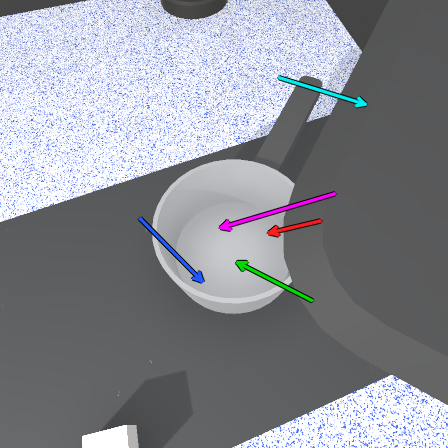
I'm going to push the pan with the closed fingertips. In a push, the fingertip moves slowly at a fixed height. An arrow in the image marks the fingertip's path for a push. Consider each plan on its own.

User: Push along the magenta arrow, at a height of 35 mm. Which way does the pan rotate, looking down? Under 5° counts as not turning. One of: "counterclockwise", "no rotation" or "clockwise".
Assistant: no rotation

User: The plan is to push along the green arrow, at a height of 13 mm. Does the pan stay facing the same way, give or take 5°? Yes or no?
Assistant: No

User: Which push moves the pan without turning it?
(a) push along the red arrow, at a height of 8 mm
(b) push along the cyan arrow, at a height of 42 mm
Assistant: (a)
